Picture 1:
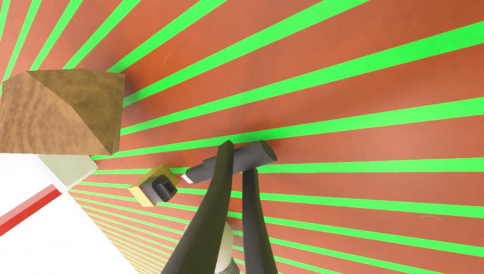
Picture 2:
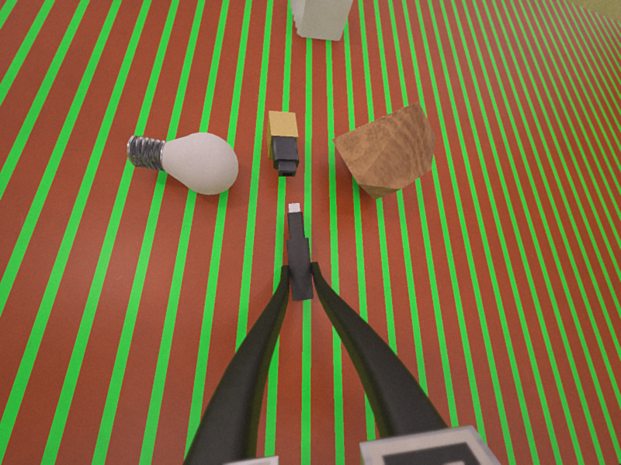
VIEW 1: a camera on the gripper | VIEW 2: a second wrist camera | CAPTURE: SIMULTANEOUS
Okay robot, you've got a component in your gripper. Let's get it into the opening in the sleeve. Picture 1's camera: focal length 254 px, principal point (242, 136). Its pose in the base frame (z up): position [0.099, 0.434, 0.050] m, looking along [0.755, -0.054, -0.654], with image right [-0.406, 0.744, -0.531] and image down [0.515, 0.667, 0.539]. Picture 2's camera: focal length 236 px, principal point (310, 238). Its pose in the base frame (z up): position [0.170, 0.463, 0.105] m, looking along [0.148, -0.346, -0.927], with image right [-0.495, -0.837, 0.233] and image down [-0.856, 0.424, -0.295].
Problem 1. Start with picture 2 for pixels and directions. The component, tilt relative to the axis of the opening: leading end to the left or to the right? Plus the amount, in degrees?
Right, 1°
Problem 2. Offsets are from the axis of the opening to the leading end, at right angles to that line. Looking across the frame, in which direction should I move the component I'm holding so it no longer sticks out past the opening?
To the left.
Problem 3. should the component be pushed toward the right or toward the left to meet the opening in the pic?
toward the left
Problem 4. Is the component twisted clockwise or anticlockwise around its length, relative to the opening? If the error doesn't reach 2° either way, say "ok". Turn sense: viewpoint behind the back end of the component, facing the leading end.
Anticlockwise
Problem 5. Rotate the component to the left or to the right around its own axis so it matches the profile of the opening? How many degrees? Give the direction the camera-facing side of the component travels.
Right, 12°
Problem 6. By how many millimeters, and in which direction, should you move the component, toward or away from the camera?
2.7 mm toward the camera
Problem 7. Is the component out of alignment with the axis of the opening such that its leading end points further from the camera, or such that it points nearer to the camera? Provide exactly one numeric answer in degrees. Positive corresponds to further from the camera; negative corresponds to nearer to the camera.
-8
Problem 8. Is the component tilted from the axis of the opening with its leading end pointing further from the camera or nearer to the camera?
Nearer
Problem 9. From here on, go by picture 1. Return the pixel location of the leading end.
(186, 178)
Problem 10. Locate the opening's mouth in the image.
(169, 187)
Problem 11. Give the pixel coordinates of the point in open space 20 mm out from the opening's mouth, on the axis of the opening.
(190, 184)
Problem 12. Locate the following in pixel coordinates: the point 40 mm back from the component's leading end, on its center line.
(252, 155)
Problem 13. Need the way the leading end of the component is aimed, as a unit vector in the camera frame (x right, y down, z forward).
[-0.73, 0.30, 0.62]
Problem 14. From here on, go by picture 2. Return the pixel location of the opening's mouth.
(287, 174)
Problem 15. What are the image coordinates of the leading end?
(293, 204)
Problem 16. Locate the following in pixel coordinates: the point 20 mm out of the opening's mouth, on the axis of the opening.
(291, 210)
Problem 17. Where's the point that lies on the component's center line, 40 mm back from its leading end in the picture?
(301, 284)
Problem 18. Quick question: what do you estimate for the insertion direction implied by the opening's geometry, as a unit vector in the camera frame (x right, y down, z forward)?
[-0.13, -0.95, 0.27]
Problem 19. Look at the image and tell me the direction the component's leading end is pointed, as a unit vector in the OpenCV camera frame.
[-0.10, -0.99, 0.13]
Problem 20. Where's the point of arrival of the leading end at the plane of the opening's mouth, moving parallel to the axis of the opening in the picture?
(290, 176)
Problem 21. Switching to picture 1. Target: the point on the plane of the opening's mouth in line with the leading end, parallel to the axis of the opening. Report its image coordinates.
(170, 181)
